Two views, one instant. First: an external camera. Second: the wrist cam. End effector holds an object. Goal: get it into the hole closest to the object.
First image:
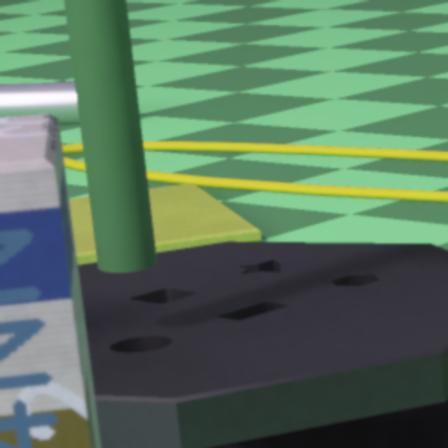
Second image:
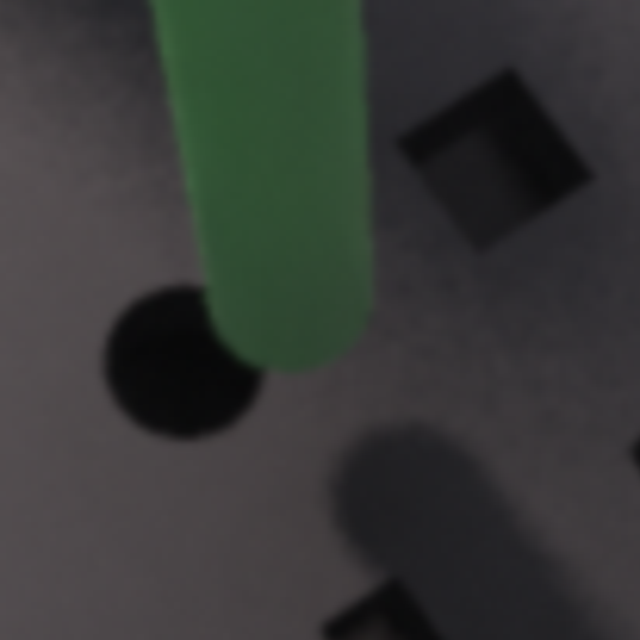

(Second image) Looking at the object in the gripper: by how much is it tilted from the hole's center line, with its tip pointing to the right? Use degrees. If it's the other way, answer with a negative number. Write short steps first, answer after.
Tip at (291, 294)
20 mm back along its center line: (270, 111)
If it were straight, that would be at (309, 112)
The difference has a component of 38.9 px to the left
At about 27.61 px/mm, that's 38.9 / 27.61 = 1.4 mm
Its tail end leans asin(1.4 / 20) = 4° that way, so its tip points to the right
So: +4
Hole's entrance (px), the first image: (141, 344)
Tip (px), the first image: (127, 264)
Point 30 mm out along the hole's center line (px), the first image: (109, 89)
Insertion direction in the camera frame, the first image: [0.06, 0.95, 0.30]
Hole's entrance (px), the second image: (184, 362)
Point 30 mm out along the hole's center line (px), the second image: (185, 103)
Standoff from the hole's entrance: 8.8 mm
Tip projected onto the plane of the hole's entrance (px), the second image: (285, 358)
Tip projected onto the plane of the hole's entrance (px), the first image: (136, 335)
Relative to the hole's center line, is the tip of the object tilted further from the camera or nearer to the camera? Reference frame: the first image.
Further
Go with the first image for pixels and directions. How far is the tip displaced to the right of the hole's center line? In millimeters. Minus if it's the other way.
-0.4
